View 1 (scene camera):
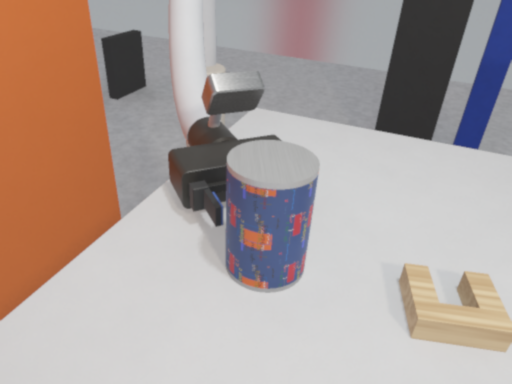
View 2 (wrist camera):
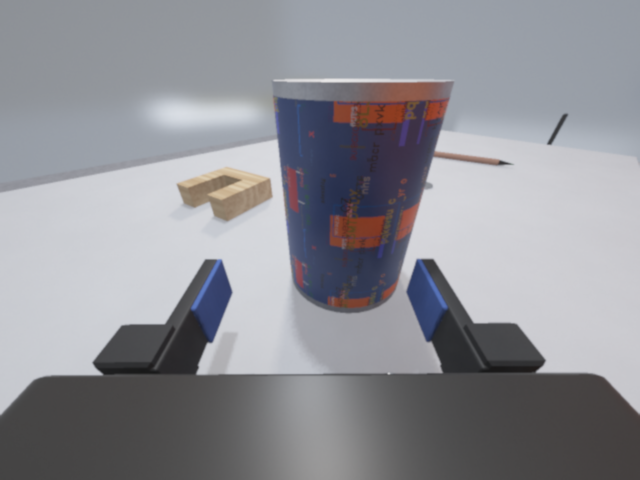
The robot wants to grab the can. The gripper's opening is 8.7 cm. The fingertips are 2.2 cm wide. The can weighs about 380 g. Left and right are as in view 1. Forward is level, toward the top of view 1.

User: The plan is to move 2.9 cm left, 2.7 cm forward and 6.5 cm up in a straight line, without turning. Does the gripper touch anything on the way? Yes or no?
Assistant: No
